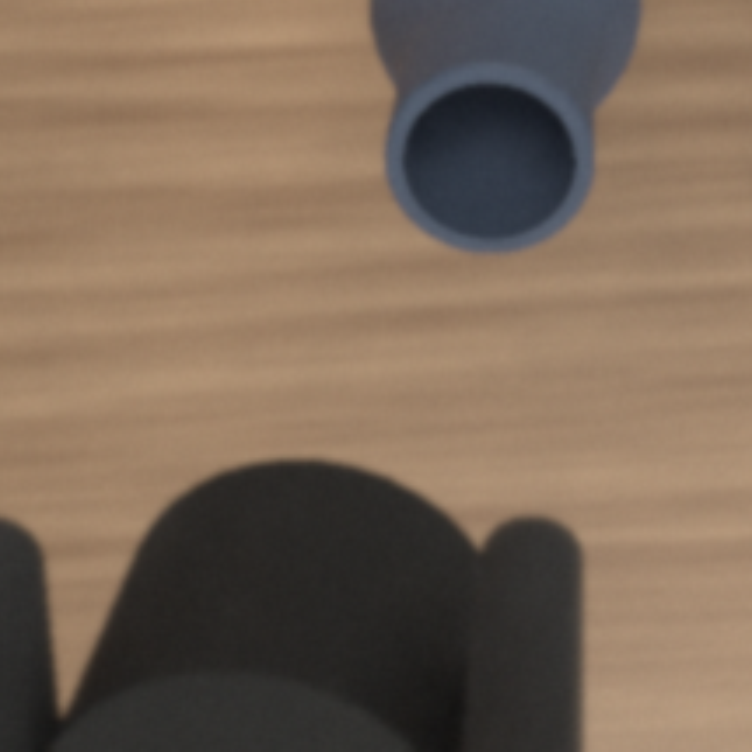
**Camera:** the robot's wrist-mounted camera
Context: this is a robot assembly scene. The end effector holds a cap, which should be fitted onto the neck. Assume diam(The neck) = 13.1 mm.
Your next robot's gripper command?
Swing the cap's rear end 4° right, pivoting on its leading end. Move the cap 5.6 mm right and 9.5 mm to the near side. Then slide it straight on.
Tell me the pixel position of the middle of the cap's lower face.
(316, 617)
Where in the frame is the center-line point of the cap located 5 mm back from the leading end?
(295, 688)
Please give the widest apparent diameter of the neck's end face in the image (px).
212 px
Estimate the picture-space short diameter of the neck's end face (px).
191 px
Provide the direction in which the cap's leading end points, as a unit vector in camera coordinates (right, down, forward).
[0.07, -0.35, 0.94]
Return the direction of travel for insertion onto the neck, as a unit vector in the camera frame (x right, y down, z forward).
[0.00, -0.33, 0.94]
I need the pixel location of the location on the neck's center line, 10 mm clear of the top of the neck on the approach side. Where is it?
(481, 238)
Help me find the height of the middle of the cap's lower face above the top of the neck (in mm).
32.9 mm
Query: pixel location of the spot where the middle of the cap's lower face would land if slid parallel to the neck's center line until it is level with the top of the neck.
(380, 283)
